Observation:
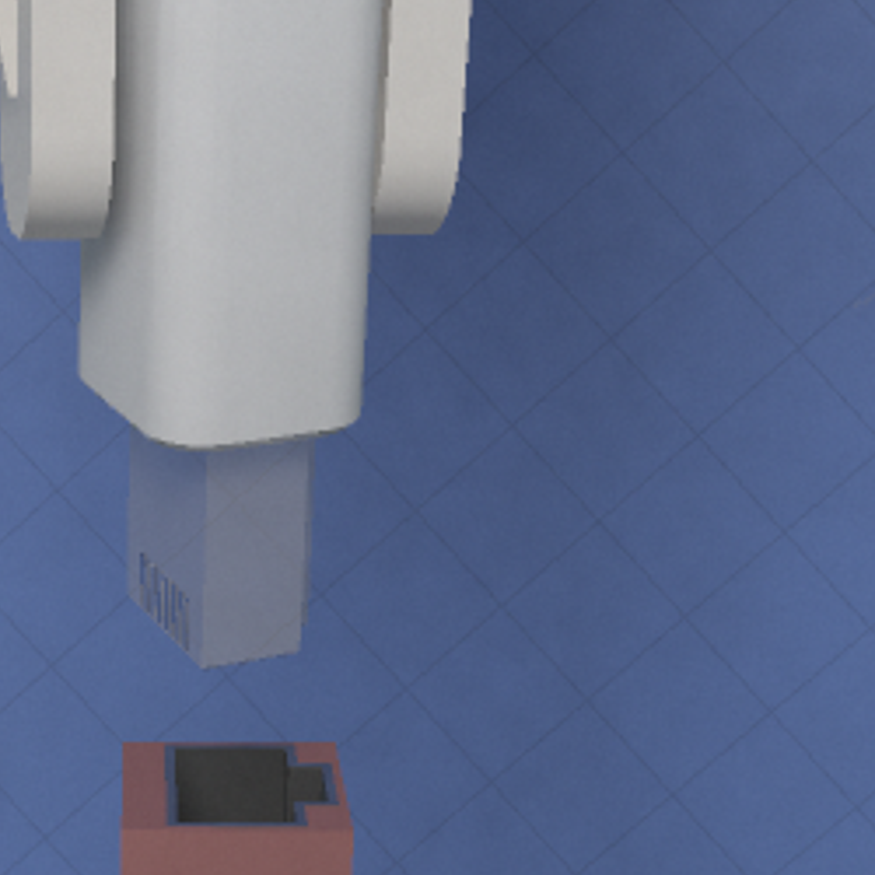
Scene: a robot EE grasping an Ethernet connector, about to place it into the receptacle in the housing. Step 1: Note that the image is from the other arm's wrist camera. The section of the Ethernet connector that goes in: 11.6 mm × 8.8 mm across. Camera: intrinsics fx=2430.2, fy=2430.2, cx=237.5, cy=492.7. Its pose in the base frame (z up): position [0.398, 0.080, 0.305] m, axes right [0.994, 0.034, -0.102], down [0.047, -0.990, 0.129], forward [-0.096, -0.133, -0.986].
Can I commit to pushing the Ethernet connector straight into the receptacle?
No. Tilt the Ethernet connector's rear end 7 degrees further from the camera, pivoting on its leading end. Roll it 23 degrees clockwise, as seen from its rear end. Move the Ethernet connector 2 mm to the right. Then slide it straight in.
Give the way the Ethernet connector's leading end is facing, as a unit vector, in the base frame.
[-0.02, -0.97, -0.25]
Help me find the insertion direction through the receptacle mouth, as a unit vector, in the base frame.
[0.00, -0.99, -0.14]
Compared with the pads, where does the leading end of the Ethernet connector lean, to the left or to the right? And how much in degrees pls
1 degree right
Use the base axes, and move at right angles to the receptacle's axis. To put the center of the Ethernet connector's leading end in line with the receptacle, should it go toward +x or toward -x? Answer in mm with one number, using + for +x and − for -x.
2
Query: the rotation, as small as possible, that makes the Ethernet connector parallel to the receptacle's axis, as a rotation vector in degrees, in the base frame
[-7, 0, 1]
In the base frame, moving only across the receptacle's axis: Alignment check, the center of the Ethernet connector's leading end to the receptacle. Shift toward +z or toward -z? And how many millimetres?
0 mm
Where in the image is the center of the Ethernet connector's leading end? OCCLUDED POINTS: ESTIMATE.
[211, 625]
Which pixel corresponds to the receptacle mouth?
[233, 784]
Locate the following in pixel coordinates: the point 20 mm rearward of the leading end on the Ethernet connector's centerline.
[220, 322]
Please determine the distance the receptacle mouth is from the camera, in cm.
15.7 cm
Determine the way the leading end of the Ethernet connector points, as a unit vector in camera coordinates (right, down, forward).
[-0.03, 0.92, 0.38]
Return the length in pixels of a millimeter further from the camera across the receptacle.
6.0
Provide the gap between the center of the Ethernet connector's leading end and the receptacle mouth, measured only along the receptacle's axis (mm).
11
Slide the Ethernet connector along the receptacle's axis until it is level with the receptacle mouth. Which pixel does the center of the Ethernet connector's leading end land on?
[208, 783]
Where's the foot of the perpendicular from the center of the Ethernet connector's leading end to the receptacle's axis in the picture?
[236, 625]
